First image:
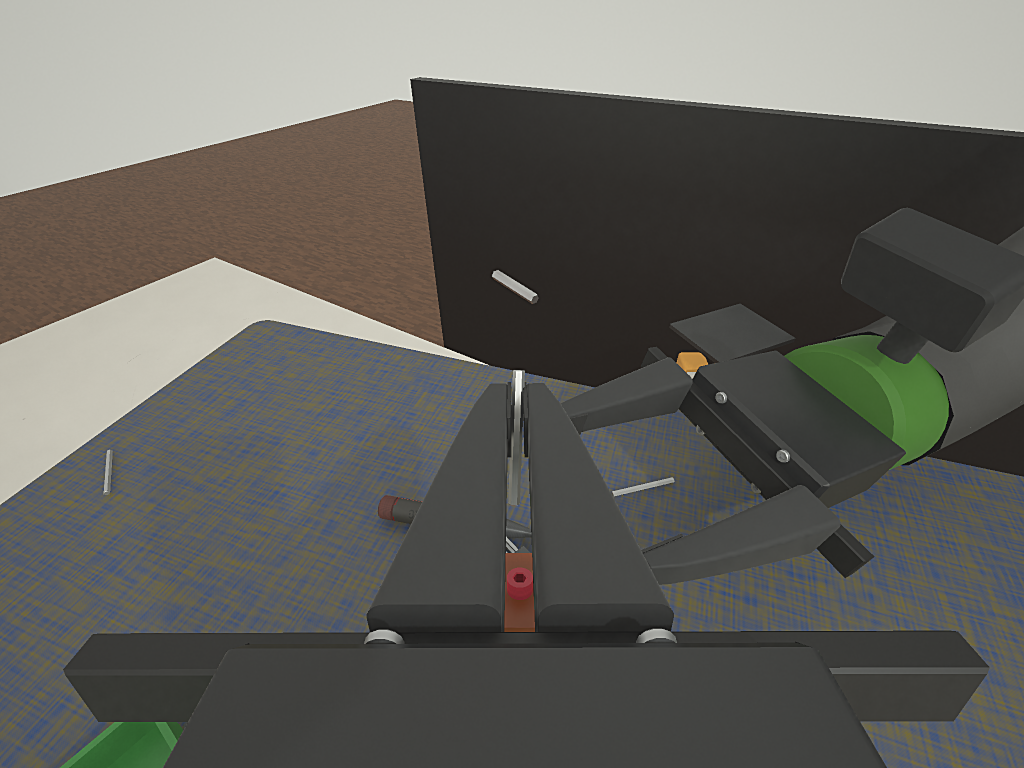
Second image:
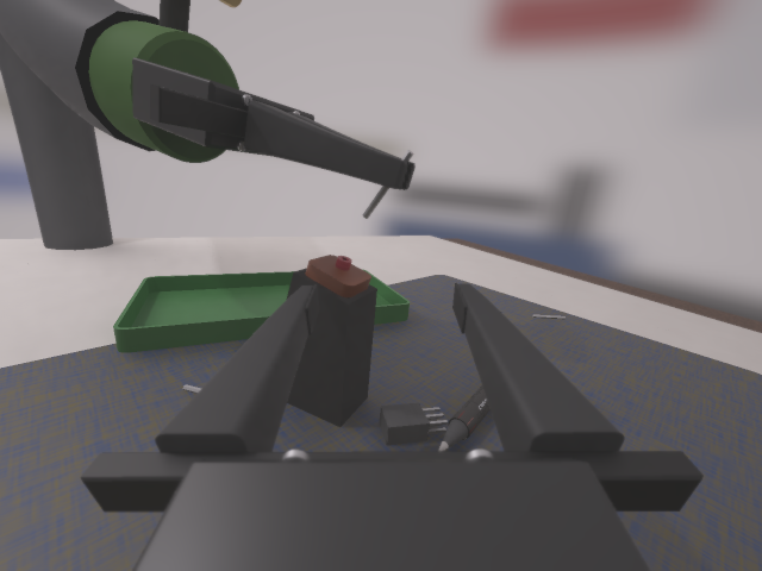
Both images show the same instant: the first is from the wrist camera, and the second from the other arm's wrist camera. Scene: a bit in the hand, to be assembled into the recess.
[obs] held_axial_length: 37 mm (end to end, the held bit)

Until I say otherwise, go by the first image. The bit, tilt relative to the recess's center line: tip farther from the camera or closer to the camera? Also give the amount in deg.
closer, 19°
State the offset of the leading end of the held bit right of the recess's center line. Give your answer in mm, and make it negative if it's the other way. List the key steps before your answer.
Tip at (513, 504), recess at (519, 577)
Gap along the axis ≈ 23.9 mm
Pushed straight in, it lands at (514, 570)
Its miss has a component of 4.8 px left
Scale that way ≈ 3.43 px/mm
Offset = 4.8 / 3.43 = 1.4 mm
Answer: -1.4
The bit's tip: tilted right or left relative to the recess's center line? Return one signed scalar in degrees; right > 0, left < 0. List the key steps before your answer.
Tip at (513, 504)
30 mm back along its center line: (518, 395)
If it were straight, that would be at (512, 406)
The difference has a component of 5.7 px right
At about 3.87 px/mm, that's 5.7 / 3.87 = 1.5 mm
Its rear end leans asin(1.5 / 30) = 3° that way, so its tip points left
Answer: -3
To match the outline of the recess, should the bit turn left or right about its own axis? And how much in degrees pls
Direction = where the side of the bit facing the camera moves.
Can't tell exactly from this view: probably between 16° left and 13° right. I'd look again from closer, or from another side.
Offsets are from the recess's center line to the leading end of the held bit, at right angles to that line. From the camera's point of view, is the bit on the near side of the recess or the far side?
The far side.
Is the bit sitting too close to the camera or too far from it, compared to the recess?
Too far
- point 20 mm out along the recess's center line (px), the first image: (519, 522)
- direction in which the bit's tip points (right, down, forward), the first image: [-0.04, 1.00, 0.09]
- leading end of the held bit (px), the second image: (365, 216)
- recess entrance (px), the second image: (345, 258)
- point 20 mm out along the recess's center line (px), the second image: (356, 222)
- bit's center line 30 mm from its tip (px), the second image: (401, 165)
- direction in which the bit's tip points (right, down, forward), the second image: [-0.56, 0.65, 0.52]
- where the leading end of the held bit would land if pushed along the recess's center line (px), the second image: (350, 260)
